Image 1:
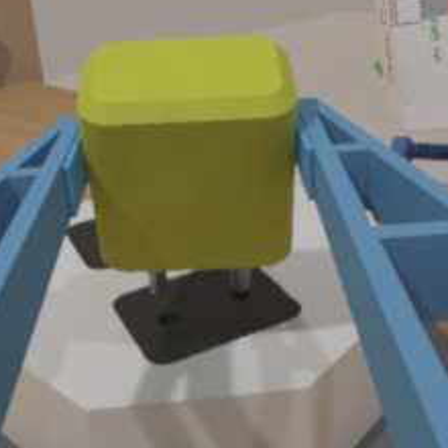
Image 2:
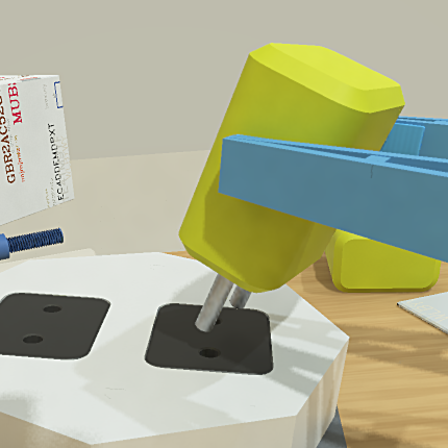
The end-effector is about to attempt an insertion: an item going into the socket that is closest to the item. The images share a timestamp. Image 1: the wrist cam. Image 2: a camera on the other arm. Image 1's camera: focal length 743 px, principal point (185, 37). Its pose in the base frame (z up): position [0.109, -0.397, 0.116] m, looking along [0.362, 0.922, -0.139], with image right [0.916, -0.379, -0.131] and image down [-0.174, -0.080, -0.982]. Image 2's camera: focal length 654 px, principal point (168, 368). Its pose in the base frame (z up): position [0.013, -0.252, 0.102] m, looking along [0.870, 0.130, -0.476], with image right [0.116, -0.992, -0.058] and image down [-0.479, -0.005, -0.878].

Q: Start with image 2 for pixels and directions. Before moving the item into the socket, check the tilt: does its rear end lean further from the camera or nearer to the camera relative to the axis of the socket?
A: nearer

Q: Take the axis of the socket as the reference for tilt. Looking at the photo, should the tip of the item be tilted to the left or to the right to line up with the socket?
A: To the right.

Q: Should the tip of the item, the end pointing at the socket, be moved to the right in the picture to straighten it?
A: Yes

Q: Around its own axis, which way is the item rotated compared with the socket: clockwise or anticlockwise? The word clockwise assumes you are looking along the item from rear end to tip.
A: clockwise

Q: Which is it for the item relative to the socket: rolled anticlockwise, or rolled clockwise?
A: clockwise

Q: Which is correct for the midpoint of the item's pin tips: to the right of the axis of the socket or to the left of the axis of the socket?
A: right
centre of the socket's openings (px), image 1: (204, 305)
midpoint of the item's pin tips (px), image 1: (199, 287)
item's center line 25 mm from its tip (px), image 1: (194, 209)
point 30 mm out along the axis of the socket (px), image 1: (193, 188)
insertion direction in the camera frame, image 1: [0.09, 0.97, 0.23]
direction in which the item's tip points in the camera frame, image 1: [0.05, 0.85, 0.53]
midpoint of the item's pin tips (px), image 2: (220, 316)
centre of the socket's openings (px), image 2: (211, 335)
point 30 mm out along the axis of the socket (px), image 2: (219, 221)
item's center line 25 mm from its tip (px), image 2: (261, 229)
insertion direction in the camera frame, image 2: [-0.04, 0.87, 0.48]
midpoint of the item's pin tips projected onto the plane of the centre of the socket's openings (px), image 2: (218, 338)
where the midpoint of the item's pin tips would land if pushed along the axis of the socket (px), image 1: (202, 311)

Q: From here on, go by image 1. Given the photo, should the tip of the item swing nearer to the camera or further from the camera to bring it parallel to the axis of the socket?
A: nearer

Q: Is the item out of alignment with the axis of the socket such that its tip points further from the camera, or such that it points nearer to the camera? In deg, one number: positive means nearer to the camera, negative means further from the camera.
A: -19.1
